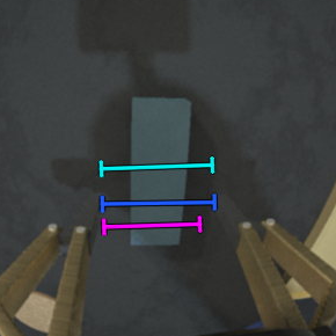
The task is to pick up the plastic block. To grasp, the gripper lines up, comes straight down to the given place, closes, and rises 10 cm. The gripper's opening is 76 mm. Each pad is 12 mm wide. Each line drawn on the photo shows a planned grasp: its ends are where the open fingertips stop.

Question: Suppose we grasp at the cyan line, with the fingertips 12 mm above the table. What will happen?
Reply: It's held firmly, and lifts cleanly.
